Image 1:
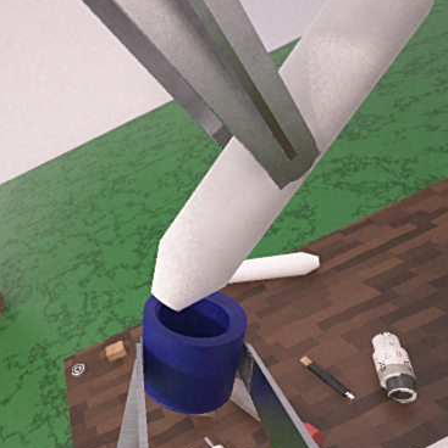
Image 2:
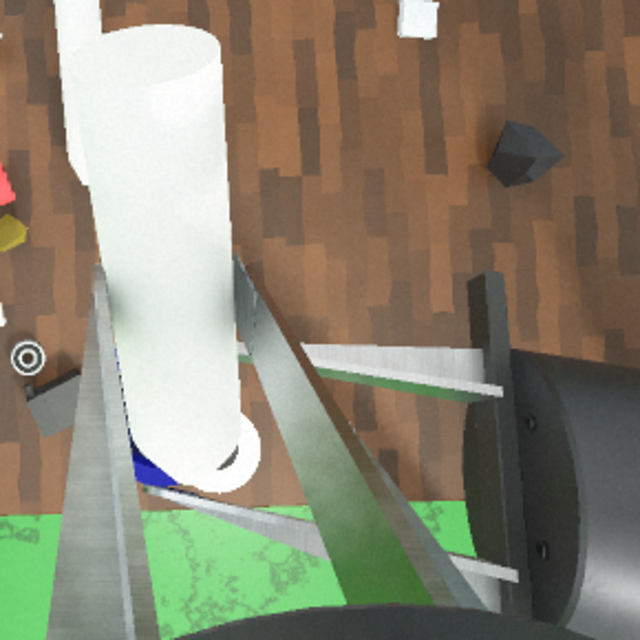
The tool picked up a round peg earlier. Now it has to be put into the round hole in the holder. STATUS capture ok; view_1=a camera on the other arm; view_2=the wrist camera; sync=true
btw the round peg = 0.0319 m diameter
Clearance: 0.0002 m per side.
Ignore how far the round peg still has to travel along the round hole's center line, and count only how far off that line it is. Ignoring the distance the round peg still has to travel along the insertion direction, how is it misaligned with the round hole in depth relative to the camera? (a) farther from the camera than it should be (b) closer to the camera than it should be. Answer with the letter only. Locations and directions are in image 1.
b

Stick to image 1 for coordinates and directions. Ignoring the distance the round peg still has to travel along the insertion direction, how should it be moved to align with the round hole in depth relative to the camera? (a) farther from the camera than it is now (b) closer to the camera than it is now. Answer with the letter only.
a

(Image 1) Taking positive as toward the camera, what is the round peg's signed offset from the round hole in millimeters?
+12 mm

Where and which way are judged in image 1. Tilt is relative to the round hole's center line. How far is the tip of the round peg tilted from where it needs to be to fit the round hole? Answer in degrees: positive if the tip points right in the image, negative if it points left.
-29°

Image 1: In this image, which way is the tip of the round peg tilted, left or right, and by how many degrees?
Left, 29 degrees

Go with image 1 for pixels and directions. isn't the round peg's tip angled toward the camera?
yes

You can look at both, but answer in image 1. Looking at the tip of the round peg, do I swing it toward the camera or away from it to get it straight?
Away

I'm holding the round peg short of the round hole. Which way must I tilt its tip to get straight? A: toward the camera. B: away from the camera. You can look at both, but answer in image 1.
B

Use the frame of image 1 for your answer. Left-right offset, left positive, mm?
13 mm

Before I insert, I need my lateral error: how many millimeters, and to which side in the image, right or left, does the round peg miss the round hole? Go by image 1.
13 mm, left
